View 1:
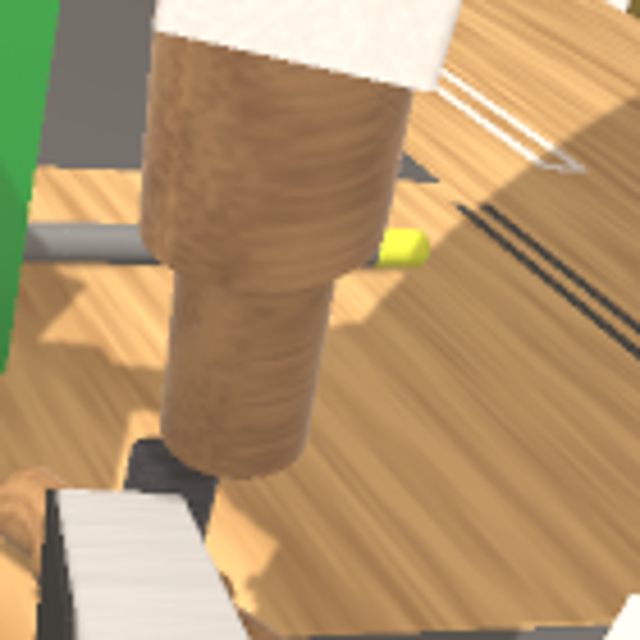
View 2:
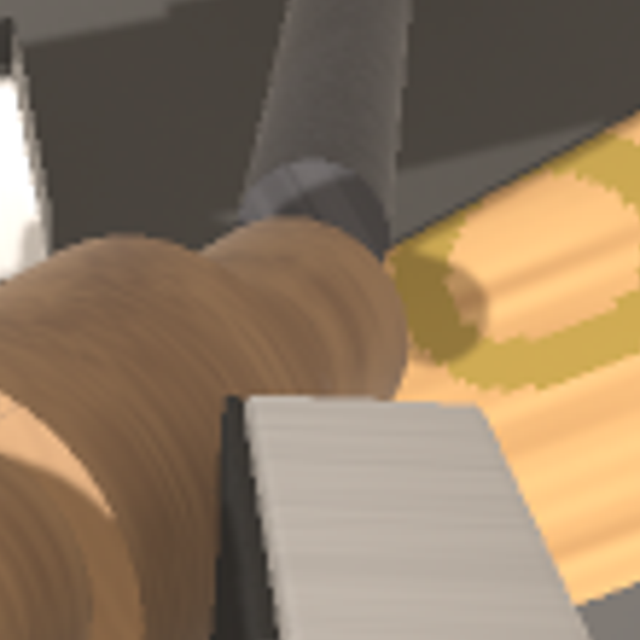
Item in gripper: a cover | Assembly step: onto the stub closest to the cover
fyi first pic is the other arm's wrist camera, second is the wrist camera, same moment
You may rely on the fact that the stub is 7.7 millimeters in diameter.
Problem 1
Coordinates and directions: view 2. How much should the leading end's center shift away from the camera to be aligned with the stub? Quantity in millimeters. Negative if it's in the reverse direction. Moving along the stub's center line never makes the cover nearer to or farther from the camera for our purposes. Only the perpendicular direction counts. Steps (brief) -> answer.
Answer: View 2: leading end at (295, 334), stub at (312, 235)
View 1: leading end at (233, 431), stub at (176, 457)
Let g be the gap along the axis, d the offset away from view 2's camera, and s the offset to the right in view 2
s ≈ 0.0 mm
In view 2 it looks 4.9 mm out along the axis: 0.29 g + 0.96 d = 4.9
In view 1 it looks 2.9 mm out along the axis: 0.89 g - 0.06 d + 0.45 s = 2.9
Solving: g = 3.5 mm, d = 4.0 mm
Answer: -4.0

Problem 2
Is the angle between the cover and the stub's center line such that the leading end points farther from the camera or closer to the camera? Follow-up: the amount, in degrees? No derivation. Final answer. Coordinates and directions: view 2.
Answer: 2 deg farther

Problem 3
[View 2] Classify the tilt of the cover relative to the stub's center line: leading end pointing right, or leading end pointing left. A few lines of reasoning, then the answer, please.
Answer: Leading end at (295, 334)
30 mm back along its center line: (73, 494)
If it were straight, that would be at (257, 563)
The difference has a component of 193.7 px left
At about 24.02 px/mm, that's 193.7 / 24.02 = 8.1 mm
Its back end leans asin(8.1 / 30) = 16° that way, so its leading end points right
Answer: right
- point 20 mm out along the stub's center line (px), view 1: (225, 225)
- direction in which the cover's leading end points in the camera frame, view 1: [0.00, 0.66, 0.75]
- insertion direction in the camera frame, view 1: [-0.13, 0.82, 0.56]
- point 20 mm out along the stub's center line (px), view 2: (291, 364)
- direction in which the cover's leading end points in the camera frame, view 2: [0.36, -0.32, 0.88]
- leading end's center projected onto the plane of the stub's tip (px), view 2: (298, 312)
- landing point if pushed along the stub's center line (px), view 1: (224, 470)

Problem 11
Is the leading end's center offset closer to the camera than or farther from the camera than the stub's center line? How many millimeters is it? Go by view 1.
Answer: 0.5 mm closer
